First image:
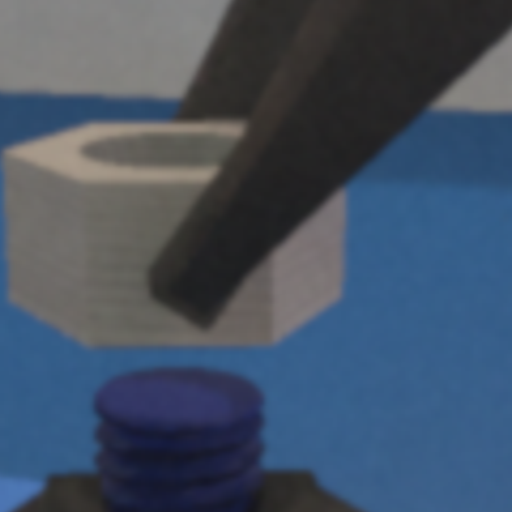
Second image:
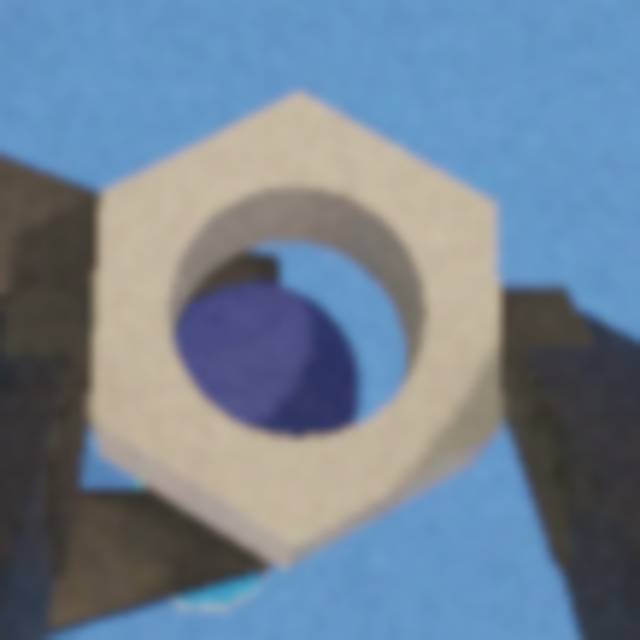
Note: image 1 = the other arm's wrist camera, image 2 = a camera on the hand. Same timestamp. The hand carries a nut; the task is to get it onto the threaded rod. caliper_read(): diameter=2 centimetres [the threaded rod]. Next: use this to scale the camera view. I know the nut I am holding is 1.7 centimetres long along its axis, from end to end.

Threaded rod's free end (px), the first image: (178, 390)
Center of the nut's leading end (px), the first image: (175, 301)
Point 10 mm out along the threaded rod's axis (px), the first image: (178, 304)
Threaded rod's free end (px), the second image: (259, 381)
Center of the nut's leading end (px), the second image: (288, 355)
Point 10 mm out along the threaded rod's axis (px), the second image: (268, 358)
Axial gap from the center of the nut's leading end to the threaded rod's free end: 10.0 mm
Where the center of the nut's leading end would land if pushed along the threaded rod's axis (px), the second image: (278, 379)
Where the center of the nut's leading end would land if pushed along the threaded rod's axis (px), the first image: (176, 386)
